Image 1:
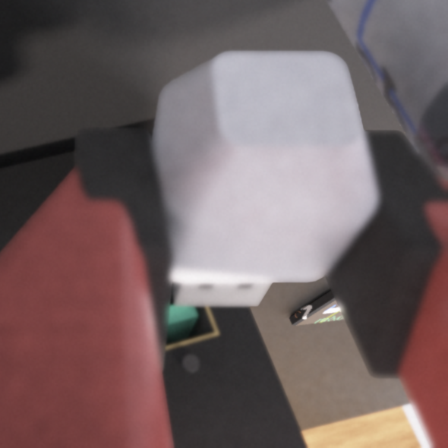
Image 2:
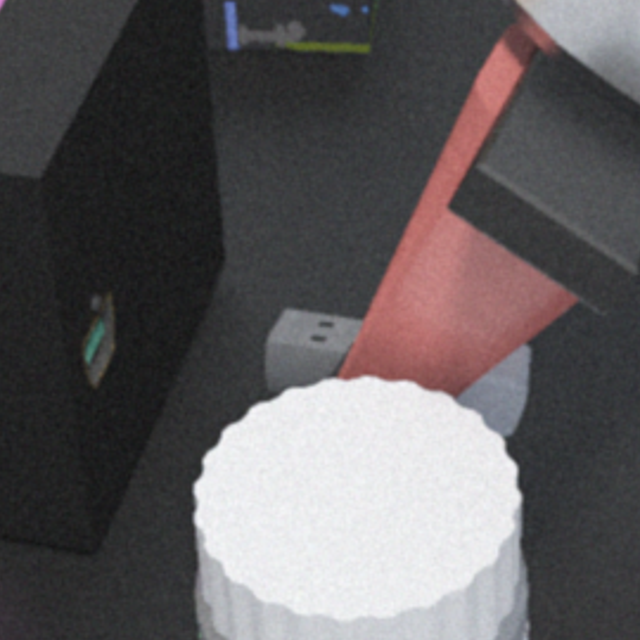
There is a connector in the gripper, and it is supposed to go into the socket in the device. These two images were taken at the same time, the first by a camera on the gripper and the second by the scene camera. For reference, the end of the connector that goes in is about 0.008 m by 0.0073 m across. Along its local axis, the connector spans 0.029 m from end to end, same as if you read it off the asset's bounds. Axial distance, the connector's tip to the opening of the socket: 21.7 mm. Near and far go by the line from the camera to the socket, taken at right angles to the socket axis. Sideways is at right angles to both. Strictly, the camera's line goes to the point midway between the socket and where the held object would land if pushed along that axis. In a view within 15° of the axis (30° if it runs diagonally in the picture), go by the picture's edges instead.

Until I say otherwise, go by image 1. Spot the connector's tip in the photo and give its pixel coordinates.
(212, 271)
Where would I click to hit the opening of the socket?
(172, 312)
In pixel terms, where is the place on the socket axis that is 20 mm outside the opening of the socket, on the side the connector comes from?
(197, 246)
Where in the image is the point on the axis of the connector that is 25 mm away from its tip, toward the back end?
(269, 133)
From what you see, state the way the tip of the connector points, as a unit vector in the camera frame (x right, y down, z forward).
[-0.01, 0.49, 0.87]
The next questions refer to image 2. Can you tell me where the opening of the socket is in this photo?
(100, 344)
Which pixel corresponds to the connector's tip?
(274, 351)
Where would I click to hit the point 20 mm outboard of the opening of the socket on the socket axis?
(261, 371)
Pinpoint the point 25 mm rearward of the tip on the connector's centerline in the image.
(484, 384)
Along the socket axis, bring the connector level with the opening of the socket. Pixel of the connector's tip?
(97, 322)
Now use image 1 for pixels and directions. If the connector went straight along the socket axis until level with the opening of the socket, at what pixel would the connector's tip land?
(181, 339)
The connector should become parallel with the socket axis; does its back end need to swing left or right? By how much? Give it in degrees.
Right, 1 deg
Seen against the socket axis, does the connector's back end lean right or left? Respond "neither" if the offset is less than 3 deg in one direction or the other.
neither
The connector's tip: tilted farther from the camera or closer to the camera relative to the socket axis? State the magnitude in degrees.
0 deg
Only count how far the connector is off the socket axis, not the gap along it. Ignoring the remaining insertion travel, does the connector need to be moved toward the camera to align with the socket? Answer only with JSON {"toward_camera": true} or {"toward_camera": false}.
{"toward_camera": false}
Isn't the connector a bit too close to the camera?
Yes
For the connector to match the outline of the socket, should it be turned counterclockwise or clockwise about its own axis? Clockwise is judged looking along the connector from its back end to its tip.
Counterclockwise
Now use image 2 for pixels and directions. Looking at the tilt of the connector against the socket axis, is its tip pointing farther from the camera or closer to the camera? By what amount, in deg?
Closer, 1 deg
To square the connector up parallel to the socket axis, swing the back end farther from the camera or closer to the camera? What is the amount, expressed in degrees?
Closer, 1 deg
